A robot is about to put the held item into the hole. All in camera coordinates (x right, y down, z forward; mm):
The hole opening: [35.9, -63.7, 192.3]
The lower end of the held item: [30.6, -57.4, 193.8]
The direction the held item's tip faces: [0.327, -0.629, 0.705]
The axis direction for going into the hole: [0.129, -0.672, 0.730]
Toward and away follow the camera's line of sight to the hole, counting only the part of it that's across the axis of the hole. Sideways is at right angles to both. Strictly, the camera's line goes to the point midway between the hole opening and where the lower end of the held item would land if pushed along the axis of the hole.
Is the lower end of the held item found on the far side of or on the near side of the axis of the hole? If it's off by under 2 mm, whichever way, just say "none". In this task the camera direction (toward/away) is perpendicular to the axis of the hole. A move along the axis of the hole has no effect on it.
Far side

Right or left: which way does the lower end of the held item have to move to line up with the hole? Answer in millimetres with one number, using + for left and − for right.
-5

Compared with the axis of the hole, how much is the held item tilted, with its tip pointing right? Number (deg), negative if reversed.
12

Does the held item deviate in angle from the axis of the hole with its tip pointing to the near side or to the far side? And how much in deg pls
2° to the far side
